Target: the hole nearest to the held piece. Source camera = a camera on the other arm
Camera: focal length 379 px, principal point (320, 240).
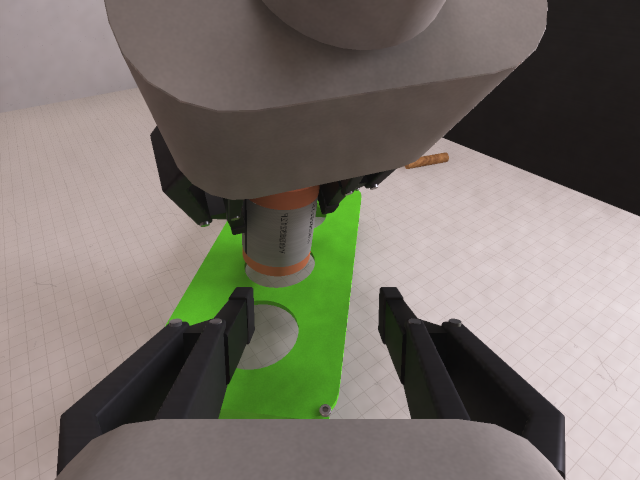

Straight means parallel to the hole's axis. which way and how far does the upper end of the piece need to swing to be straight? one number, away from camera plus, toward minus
+4°
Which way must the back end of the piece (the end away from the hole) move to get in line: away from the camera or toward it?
Away from the camera
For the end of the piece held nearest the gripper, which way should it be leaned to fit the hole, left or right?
left
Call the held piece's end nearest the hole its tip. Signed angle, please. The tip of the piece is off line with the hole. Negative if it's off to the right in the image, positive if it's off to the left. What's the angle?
8°
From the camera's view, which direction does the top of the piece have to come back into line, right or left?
Left
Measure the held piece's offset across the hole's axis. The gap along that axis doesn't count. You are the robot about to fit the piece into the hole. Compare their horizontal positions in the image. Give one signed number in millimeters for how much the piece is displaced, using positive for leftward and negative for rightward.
+1.7 mm
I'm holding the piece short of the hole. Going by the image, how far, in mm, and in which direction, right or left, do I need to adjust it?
1.7 mm, right
